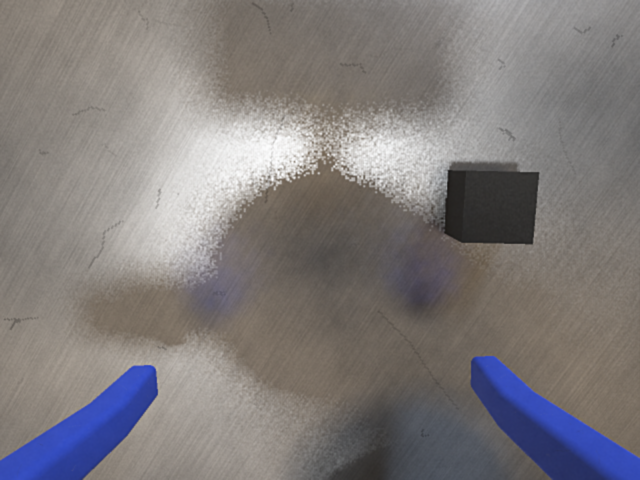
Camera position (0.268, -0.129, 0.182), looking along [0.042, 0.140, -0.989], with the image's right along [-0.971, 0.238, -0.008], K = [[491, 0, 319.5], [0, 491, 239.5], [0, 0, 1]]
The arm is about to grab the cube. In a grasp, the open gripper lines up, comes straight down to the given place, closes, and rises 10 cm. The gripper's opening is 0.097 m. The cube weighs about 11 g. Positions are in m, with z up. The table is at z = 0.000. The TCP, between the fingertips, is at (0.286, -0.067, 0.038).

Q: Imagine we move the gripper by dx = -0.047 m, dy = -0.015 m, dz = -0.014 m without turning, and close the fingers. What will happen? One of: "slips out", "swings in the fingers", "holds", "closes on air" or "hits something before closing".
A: closes on air
